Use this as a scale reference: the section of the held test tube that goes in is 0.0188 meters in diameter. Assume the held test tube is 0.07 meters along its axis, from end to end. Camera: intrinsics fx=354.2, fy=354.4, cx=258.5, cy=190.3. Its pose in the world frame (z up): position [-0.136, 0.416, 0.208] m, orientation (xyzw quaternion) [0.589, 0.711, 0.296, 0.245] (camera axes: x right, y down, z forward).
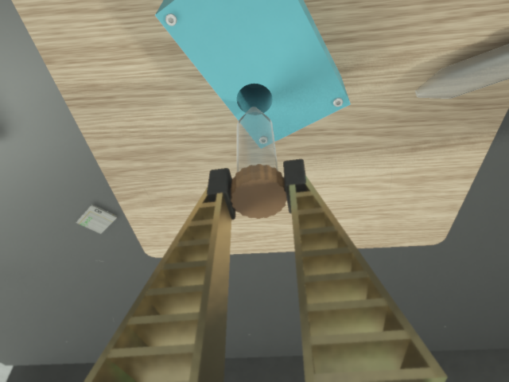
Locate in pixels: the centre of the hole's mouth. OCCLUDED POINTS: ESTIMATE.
(254, 99)

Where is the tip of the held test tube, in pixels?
(253, 110)

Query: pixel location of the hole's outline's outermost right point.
(272, 100)

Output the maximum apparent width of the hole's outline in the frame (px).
36 px

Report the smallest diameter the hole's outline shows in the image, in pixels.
32 px

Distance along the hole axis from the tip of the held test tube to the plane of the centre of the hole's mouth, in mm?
5.6 mm

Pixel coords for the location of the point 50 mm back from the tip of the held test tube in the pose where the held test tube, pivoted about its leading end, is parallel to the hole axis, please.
(252, 170)

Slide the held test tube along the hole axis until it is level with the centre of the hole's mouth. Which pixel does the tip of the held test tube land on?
(253, 105)

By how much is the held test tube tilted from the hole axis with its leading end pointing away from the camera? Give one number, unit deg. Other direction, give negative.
1

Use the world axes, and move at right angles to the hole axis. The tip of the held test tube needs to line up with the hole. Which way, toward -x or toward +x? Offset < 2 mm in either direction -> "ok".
-x

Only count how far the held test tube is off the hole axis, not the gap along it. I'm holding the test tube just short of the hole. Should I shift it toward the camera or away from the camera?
I should shift it toward the camera.

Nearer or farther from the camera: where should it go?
nearer

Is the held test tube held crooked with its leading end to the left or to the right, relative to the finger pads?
left

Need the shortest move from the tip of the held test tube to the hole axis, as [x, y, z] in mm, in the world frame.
[-3.4, -0.1, 0.0]

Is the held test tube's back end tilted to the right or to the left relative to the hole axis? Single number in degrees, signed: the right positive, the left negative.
3

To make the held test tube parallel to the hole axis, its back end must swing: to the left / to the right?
left

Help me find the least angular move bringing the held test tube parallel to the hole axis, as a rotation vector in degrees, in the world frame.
[2, 2, 0]
